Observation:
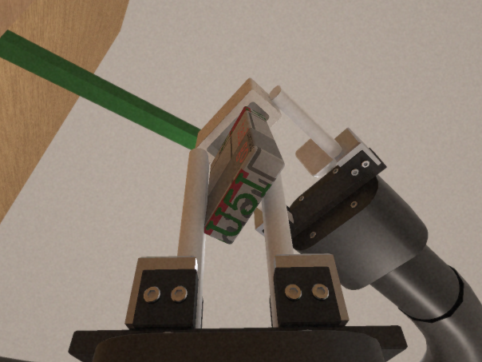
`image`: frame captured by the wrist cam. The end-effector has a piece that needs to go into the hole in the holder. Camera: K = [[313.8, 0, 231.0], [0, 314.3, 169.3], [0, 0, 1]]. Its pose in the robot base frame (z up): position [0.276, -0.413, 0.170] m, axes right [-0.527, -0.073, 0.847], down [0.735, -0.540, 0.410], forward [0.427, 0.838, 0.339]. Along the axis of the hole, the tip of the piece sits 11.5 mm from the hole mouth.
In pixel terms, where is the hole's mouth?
x=237, y=133
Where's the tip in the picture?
x=236, y=141
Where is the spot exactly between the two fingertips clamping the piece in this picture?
x=233, y=159
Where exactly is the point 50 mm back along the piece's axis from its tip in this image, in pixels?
x=240, y=181
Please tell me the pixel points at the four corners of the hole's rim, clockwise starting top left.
x=252, y=100, x=270, y=116, x=223, y=163, x=205, y=149
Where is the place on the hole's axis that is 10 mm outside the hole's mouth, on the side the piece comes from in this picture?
x=237, y=141
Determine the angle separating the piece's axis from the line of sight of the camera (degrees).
19°
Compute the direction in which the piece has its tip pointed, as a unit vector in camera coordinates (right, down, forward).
[-0.01, -0.41, 0.91]
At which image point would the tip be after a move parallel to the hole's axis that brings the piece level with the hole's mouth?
x=236, y=133
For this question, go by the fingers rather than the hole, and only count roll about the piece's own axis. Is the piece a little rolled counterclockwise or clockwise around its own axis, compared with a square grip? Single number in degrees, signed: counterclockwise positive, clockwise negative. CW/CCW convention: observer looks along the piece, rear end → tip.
-30
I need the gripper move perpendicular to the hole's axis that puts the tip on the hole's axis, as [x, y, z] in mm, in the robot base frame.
[0.0, 0.0, 0.5]
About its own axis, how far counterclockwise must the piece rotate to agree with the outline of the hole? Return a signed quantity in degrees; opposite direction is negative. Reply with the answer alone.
-13
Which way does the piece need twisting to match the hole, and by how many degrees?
Clockwise, 13°
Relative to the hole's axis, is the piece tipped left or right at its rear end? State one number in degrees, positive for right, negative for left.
1
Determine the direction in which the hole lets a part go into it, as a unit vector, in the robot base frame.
[0.00, 1.00, 0.07]
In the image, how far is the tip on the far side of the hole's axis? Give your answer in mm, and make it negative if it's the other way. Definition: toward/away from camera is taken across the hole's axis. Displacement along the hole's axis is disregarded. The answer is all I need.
0
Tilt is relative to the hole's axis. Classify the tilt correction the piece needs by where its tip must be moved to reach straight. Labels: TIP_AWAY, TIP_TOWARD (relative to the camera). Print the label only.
TIP_TOWARD
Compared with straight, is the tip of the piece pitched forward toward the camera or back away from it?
The tip is pitched back away from the camera.
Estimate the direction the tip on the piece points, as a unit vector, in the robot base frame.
[0.10, 0.99, 0.13]
